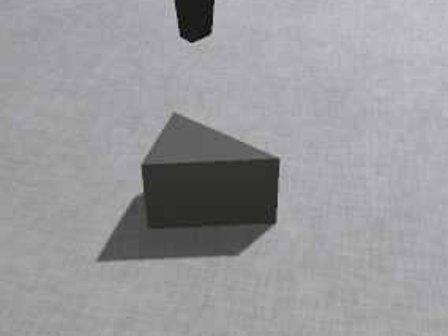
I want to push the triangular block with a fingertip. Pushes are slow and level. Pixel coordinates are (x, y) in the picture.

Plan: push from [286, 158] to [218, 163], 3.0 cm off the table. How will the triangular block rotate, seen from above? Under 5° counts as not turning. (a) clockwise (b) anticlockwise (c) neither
a
